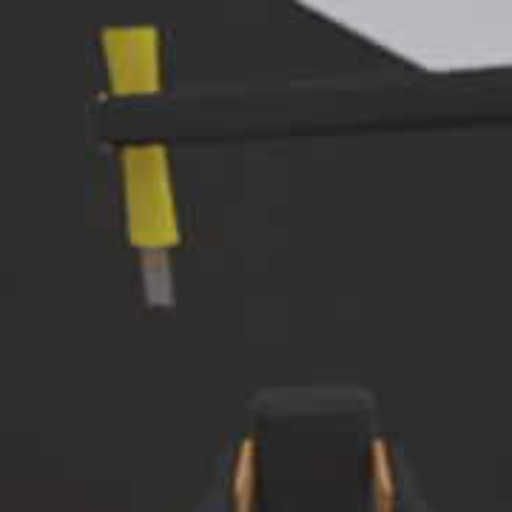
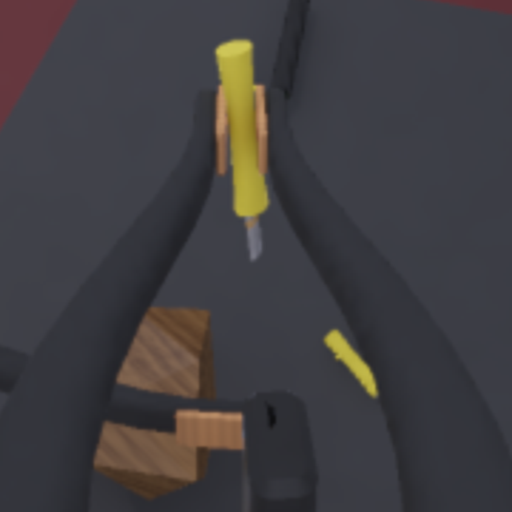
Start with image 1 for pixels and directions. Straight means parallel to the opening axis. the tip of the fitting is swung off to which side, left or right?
right
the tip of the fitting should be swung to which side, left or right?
left
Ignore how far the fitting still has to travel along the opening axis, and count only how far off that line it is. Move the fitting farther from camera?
Yes
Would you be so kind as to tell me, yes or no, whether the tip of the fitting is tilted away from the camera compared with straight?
Yes
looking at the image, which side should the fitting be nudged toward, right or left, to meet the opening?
right
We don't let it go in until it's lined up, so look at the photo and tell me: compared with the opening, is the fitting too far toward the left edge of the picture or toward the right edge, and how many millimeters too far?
Toward the left edge, 21 mm
